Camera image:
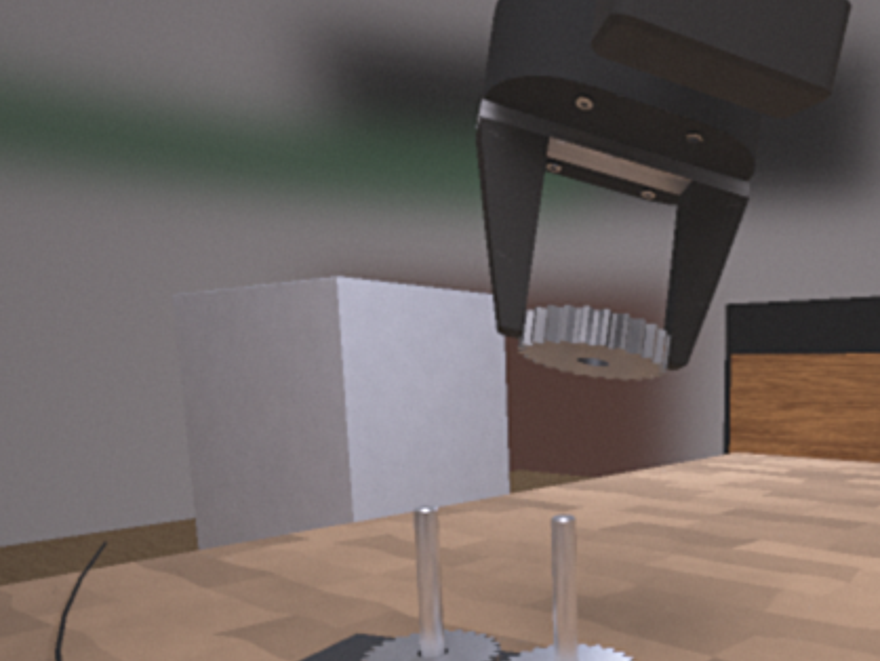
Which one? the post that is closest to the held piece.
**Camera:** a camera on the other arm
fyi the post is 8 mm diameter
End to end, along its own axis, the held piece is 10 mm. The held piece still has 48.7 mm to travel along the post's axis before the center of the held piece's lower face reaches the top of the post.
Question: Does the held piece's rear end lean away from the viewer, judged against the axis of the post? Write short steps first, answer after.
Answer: If it were straight, the held piece would be seen about 91° from end-on
It's seen about 103° from end-on
Its rear end leans 103 - 91 = 12° away from the viewer, so its bottom points toward the viewer
So: yes
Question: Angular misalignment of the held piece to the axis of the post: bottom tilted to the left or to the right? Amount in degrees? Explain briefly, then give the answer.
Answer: Bottom at (593, 361)
10 mm back along its center line: (597, 330)
If it were straight, that would be at (592, 329)
The difference has a component of 4.5 px to the right
At about 3.21 px/mm, that's 4.5 / 3.21 = 1.4 mm
Its rear end leans asin(1.4 / 10) = 8° that way, so its bottom points to the left
So: left, 8°
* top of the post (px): (563, 516)
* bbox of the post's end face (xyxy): [552, 514, 574, 518]
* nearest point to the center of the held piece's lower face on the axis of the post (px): (560, 361)
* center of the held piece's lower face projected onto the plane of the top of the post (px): (595, 514)
